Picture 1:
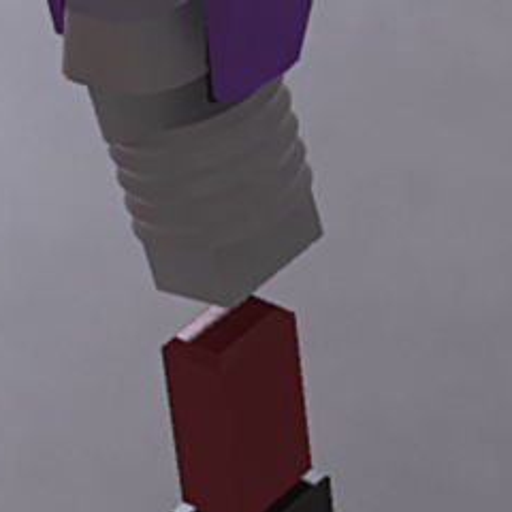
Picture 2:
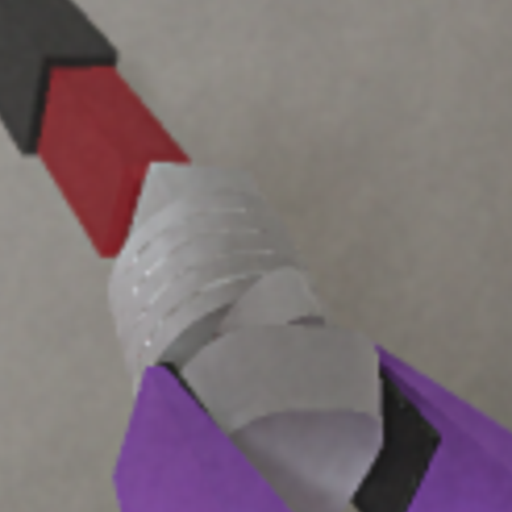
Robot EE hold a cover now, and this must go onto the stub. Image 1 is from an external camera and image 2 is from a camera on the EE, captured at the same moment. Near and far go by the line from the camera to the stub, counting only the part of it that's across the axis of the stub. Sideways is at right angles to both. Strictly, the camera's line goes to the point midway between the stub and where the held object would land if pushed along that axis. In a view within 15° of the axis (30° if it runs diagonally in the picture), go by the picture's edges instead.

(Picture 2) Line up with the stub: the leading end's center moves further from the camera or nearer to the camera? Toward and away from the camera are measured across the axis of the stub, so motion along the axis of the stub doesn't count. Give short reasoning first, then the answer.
Picture 2: leading end at (182, 228), stub at (150, 217)
Picture 1: leading end at (240, 262), stub at (226, 320)
Let g be the gap along the axis, d the offset away from picture 2's camera, and s the offset to the right in picture 2
s ≈ 3.4 mm
In picture 2 it looks 4.8 mm out along the axis: 0.7 g + 0.71 d - 0.01 s = 4.8
In picture 1 it looks 9.8 mm out along the axis: 0.79 g - 0.62 d - 0.02 s = 9.8
Solving: g = 10.1 mm, d = -3.1 mm
So: further
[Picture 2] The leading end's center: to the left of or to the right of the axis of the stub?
right
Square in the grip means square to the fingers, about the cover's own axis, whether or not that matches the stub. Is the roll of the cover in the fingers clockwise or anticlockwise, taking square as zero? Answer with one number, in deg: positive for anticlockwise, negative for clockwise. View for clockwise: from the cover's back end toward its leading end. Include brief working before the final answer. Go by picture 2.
Across its leading end, its midline runs from (131, 224) to (231, 232)
Square in the fingers, that would run from (131, 224) to (231, 232)
So it's rolled about 0°
So: 0
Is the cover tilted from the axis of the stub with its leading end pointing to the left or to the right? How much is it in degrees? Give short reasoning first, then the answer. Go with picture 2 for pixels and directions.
Leading end at (182, 228)
50 mm back along its center line: (265, 451)
If it were straight, that would be at (324, 443)
The difference has a component of 53.9 px to the left
At about 7.44 px/mm, that's 53.9 / 7.44 = 7.2 mm
Its back end leans asin(7.2 / 50) = 8° that way, so its leading end points to the right
So: 8° right
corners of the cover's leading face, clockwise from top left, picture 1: (153, 290), (248, 214), (327, 233), (231, 311)
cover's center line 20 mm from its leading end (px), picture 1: (211, 164)
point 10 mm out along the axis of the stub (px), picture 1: (221, 275)
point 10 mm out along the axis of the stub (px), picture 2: (173, 251)
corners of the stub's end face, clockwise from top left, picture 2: (136, 180), (184, 177), (163, 252), (116, 255)
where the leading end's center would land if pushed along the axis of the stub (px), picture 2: (158, 195)
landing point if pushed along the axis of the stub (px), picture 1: (245, 307)
